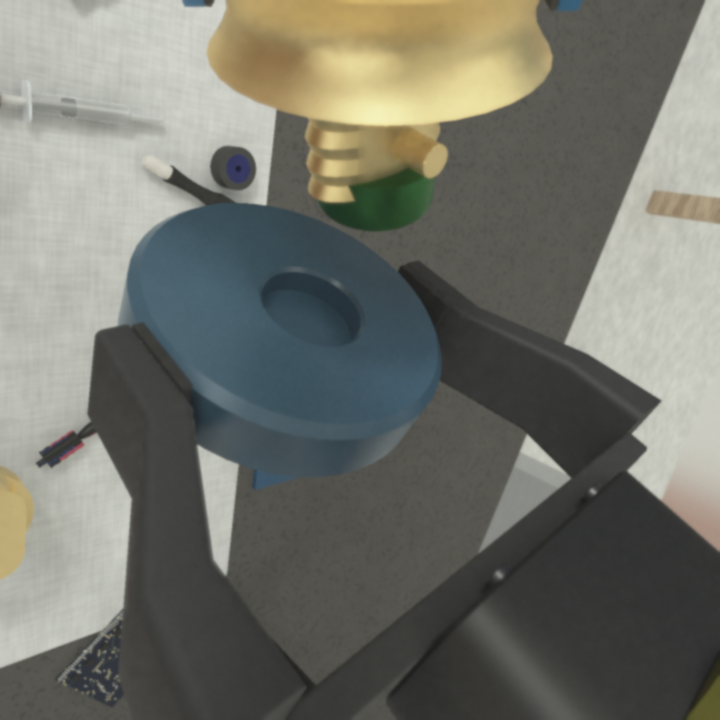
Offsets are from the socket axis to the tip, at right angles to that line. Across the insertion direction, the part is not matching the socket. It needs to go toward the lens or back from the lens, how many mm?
Toward the lens, 4.0 mm.

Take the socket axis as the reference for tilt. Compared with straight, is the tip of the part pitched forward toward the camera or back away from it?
The tip is pitched back away from the camera.

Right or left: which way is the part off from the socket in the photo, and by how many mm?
Right, 1.6 mm

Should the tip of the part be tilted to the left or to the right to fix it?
The tip should be tilted to the left.

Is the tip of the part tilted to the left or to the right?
The tip is tilted to the right.

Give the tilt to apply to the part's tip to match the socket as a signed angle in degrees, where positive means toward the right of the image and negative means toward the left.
-21°
